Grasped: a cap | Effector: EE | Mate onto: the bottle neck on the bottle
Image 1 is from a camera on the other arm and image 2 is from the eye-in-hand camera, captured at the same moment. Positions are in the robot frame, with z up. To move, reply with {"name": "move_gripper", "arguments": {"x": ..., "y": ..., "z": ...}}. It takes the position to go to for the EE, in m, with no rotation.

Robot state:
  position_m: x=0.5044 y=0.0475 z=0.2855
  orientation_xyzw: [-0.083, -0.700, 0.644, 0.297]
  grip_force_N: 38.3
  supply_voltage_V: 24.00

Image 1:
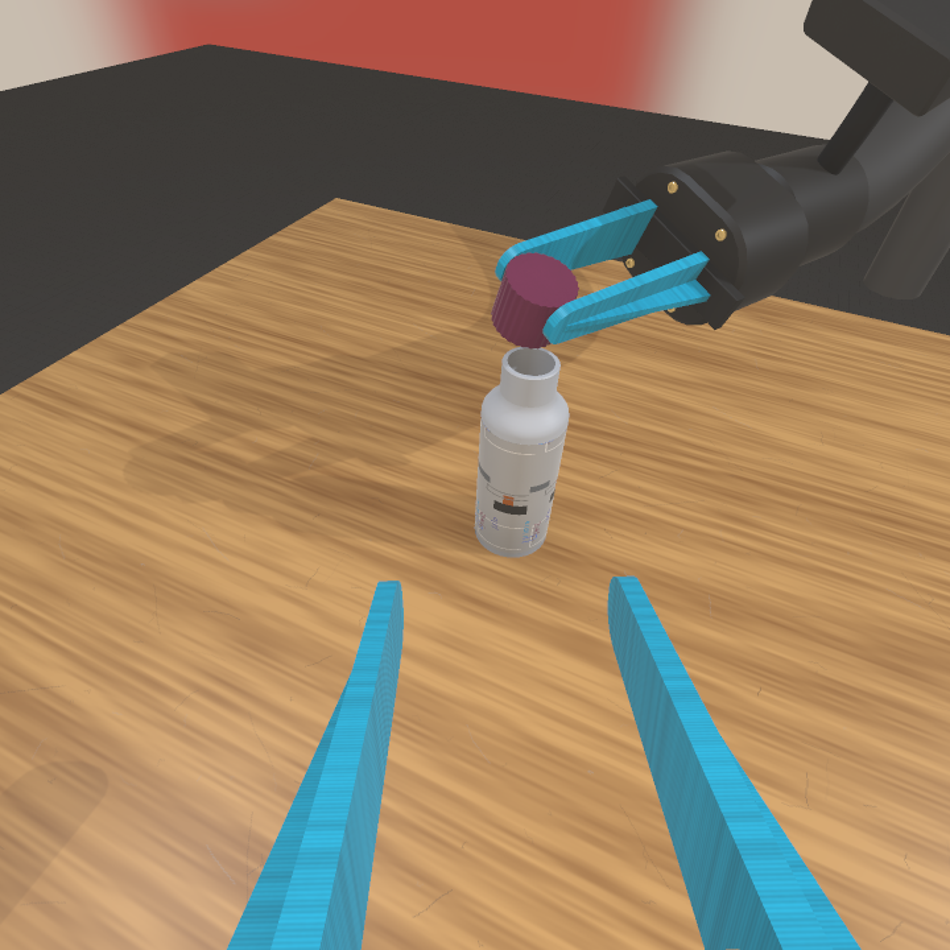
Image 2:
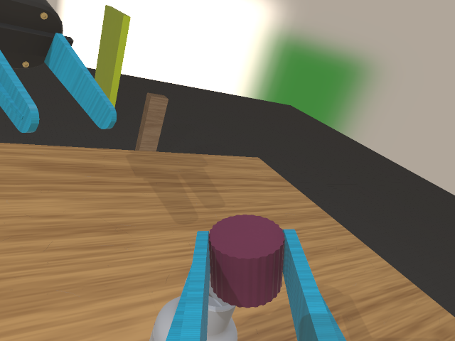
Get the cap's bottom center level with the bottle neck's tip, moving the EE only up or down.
{"name": "move_gripper", "arguments": {"x": 0.5044, "y": 0.0475, "z": 0.2727}}
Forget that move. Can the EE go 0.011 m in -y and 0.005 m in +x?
{"name": "move_gripper", "arguments": {"x": 0.5094, "y": 0.0365, "z": 0.2855}}
